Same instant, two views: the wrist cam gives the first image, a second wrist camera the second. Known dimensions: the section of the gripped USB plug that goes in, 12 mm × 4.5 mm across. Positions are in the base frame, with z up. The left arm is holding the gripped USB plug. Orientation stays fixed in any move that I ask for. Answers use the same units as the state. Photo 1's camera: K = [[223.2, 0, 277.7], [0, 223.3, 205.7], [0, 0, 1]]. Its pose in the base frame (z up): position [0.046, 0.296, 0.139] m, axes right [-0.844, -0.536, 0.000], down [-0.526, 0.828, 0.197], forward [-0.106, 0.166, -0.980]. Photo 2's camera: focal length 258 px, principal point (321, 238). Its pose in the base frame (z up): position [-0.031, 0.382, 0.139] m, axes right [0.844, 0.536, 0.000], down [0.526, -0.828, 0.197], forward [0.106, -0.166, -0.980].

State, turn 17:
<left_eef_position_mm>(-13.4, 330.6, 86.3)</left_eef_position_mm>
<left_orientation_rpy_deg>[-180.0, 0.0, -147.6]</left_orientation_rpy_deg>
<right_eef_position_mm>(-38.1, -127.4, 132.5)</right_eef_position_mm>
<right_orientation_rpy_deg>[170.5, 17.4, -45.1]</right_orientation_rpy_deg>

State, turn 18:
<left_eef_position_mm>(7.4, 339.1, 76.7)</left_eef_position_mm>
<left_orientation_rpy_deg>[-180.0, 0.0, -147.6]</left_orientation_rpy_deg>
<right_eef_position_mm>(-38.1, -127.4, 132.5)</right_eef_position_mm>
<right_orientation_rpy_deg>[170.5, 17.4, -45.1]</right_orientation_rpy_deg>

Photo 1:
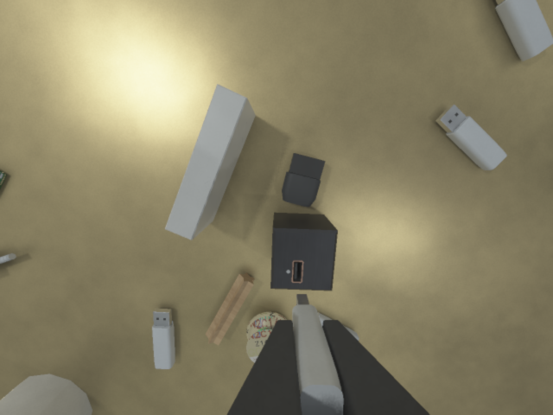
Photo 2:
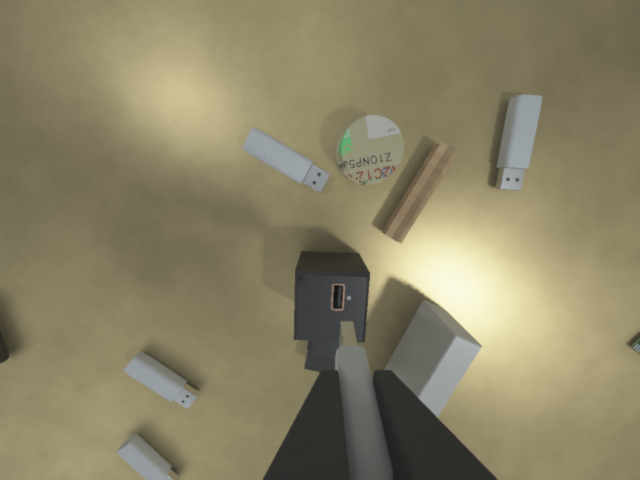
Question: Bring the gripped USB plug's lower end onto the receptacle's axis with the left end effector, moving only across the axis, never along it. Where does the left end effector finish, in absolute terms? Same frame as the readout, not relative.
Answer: (6.6, 338.6, 76.7)
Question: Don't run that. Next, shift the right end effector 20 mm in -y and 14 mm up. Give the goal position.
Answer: (-38.1, -147.4, 146.5)
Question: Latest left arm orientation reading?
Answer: [-180.0, 0.0, -147.6]
